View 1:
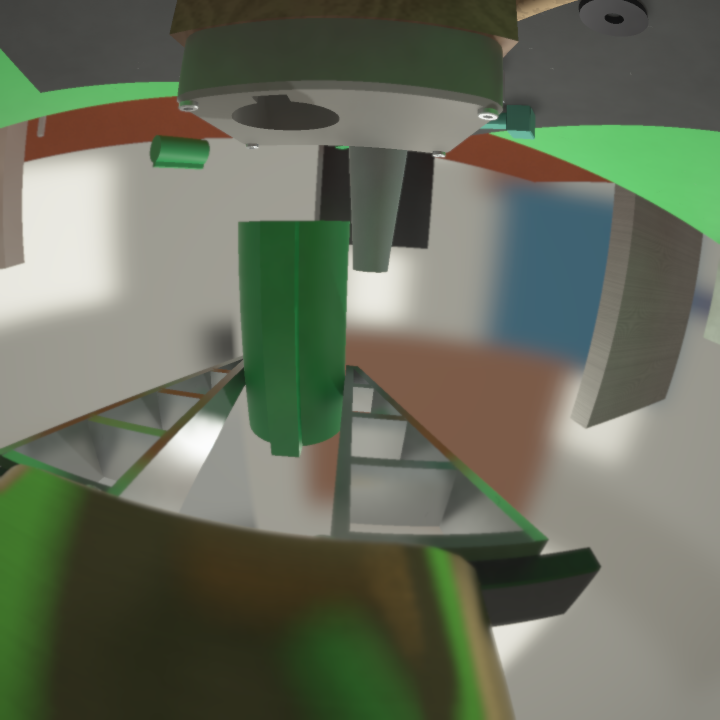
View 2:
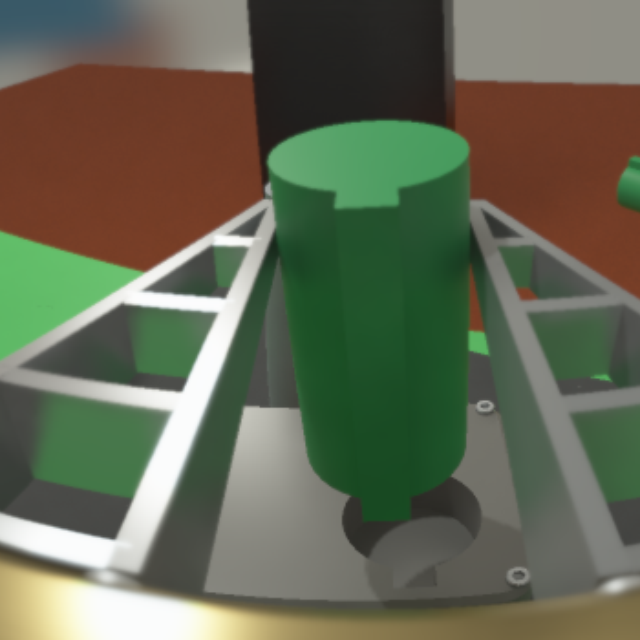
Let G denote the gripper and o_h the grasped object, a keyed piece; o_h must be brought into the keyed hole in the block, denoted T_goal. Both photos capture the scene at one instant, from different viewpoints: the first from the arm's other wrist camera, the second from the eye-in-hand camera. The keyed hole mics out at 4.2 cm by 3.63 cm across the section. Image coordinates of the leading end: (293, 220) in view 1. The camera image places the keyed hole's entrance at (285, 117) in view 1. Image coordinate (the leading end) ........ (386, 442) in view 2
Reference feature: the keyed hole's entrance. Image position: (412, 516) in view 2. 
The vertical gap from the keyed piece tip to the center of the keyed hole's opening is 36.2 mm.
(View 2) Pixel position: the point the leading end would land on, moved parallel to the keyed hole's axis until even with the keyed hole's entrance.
(388, 534)
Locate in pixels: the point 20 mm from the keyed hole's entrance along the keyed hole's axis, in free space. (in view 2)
(412, 468)
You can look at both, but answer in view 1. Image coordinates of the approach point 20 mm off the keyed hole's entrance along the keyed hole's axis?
(281, 173)
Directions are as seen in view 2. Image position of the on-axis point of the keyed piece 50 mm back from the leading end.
(374, 255)
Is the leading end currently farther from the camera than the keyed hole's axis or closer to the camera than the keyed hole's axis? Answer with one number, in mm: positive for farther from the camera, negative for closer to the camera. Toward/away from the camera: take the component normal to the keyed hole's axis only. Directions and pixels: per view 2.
-6.3
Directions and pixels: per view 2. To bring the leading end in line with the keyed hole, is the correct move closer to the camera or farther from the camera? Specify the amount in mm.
Farther, 6.3 mm
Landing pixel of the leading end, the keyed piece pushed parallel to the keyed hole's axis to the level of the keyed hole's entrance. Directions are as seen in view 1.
(300, 112)
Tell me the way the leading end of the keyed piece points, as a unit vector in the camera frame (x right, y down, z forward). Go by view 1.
[0.04, -0.94, -0.33]
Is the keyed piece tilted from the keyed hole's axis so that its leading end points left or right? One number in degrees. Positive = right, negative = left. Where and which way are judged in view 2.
+1
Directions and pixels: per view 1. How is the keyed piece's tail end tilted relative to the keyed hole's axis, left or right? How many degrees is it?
Right, 1°
